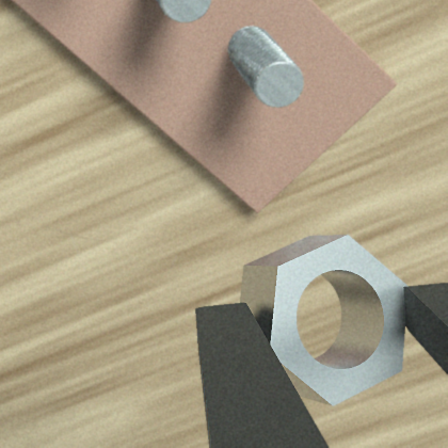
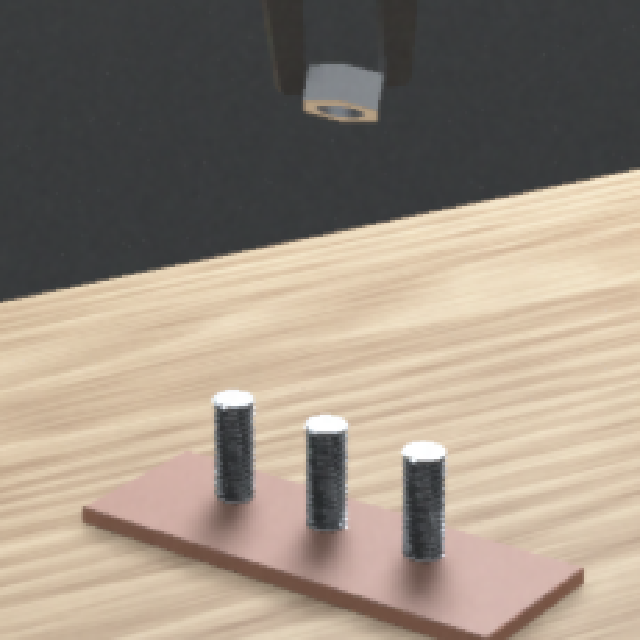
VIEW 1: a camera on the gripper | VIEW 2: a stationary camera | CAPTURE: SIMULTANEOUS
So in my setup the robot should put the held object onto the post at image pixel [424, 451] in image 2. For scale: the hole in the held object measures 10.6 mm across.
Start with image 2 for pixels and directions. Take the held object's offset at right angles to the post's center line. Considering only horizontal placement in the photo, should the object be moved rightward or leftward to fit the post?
It should be moved rightward.
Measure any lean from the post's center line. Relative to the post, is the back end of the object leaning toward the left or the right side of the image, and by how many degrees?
Toward the right side, 8 degrees
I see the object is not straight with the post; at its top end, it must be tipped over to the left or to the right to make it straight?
It must be tipped to the left.
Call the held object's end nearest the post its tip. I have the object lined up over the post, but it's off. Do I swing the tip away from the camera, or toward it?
Away from the camera.
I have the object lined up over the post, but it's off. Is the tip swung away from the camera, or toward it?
Toward the camera.
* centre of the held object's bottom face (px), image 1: x=300, y=314
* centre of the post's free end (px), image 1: x=280, y=85
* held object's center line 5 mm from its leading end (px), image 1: x=323, y=317
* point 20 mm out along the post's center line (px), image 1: x=309, y=122
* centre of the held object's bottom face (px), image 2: x=340, y=111
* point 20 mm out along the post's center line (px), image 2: x=425, y=370
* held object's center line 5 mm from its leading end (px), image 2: x=343, y=89
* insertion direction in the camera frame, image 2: [0.07, 0.95, 0.29]
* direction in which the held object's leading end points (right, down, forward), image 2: [-0.19, 0.97, -0.18]
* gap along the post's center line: 82.4 mm
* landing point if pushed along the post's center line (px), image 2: x=338, y=453
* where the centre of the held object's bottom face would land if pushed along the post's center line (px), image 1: x=181, y=84
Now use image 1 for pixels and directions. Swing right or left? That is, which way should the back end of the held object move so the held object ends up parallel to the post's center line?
left
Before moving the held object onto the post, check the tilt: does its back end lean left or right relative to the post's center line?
right
